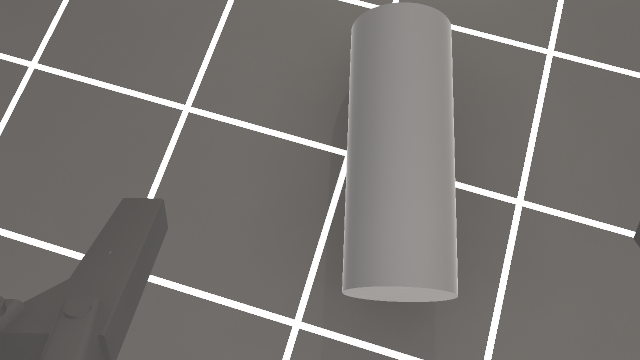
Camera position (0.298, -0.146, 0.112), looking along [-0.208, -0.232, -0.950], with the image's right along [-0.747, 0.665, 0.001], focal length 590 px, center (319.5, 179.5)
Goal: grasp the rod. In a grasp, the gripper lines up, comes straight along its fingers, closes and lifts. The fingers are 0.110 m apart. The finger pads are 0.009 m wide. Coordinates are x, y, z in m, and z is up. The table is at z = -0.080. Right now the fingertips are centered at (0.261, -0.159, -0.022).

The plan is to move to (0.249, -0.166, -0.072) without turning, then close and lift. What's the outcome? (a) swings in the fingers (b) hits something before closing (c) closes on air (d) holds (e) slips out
d
